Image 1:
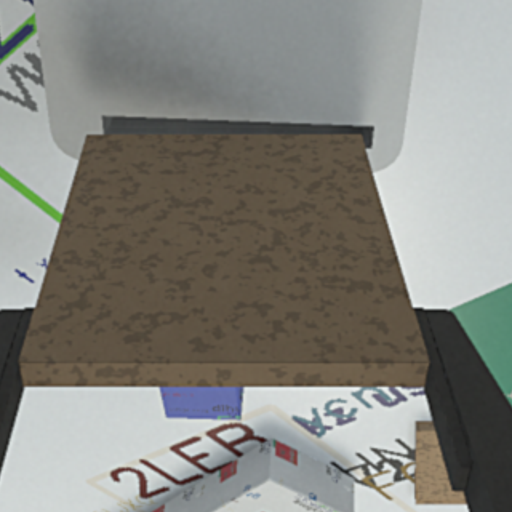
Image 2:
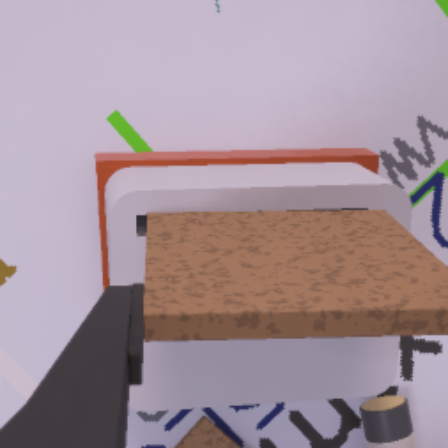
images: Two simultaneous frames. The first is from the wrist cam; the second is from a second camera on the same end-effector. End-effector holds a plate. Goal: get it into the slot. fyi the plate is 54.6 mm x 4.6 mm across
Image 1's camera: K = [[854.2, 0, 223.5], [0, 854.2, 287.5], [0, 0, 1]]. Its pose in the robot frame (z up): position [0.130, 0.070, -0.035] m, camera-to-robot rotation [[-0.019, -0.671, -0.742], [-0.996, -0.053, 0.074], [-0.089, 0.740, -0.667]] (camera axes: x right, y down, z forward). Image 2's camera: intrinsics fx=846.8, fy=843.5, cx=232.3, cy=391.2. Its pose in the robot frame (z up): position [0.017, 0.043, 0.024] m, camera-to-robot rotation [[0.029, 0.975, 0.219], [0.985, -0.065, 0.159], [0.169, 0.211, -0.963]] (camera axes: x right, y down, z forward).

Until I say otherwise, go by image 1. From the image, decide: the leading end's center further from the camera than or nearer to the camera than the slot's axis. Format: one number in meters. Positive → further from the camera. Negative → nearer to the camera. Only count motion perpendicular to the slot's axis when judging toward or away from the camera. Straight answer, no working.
0.001

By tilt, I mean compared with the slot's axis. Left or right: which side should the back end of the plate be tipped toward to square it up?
Left

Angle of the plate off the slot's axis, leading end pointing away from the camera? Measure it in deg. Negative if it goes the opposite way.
1
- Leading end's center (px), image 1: [224, 144]
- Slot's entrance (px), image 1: [236, 132]
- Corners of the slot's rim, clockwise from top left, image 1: [101, 115], [374, 126], [371, 149], [103, 138]
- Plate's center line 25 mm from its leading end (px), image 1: [224, 208]
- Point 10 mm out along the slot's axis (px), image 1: [232, 154]
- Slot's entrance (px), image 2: [254, 222]
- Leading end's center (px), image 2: [267, 220]
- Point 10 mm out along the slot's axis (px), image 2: [263, 232]
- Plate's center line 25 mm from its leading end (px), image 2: [281, 249]
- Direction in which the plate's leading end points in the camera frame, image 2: [-0.08, -0.42, 0.90]
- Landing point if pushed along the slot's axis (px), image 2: [263, 217]
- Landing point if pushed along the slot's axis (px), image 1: [225, 136]

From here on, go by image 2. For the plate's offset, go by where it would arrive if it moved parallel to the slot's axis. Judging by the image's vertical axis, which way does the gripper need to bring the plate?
Down

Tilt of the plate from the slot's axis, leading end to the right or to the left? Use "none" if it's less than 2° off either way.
Right

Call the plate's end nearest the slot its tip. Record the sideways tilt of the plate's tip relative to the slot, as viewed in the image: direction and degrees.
Right, 5°
